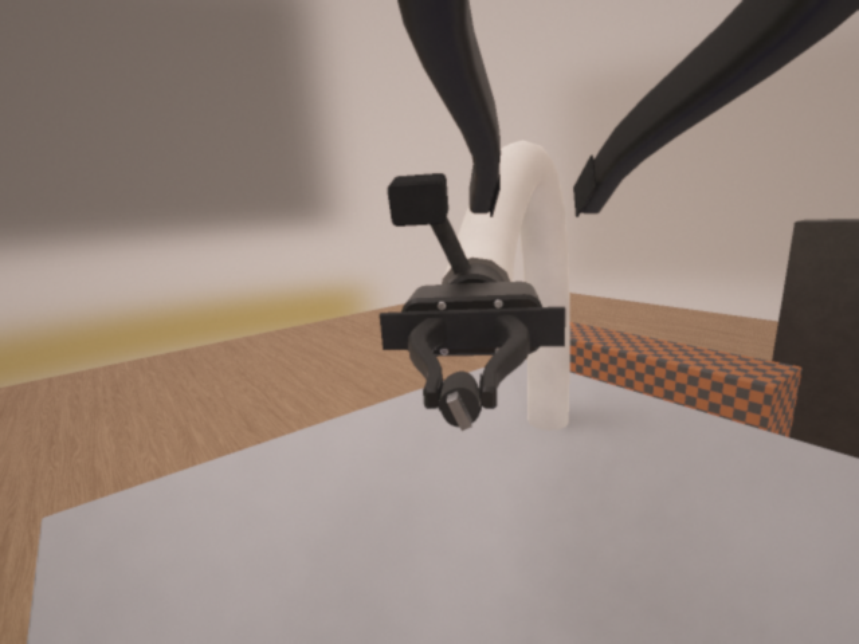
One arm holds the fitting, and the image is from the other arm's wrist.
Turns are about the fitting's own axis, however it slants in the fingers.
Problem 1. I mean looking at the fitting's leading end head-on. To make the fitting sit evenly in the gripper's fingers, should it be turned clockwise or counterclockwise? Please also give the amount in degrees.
clockwise, 23°
